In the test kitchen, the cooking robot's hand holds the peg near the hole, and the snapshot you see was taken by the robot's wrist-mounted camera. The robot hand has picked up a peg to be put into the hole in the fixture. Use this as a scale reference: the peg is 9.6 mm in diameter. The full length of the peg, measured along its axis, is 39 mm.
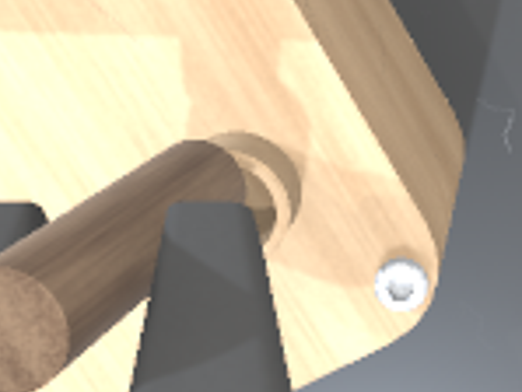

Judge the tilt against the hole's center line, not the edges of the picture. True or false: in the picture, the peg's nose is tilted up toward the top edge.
False
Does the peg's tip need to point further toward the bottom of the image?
No
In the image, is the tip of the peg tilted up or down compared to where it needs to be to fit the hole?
down
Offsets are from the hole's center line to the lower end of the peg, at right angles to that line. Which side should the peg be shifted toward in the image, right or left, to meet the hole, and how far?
Right, 2.0 mm
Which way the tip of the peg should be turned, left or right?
It should be turned to the left.
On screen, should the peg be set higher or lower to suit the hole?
lower
